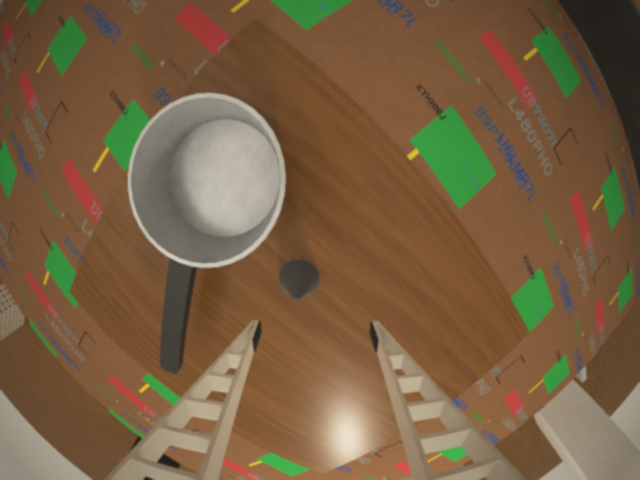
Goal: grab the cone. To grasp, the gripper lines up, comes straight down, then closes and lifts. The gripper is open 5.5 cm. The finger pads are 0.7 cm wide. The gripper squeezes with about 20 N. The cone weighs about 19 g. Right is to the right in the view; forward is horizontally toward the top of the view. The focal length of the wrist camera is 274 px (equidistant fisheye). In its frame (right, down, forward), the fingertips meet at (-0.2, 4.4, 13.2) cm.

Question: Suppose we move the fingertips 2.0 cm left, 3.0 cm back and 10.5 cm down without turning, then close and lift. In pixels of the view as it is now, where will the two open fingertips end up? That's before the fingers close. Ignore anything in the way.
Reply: (263, 291) and (324, 292)

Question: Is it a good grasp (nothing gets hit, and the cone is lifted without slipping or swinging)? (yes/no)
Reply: yes
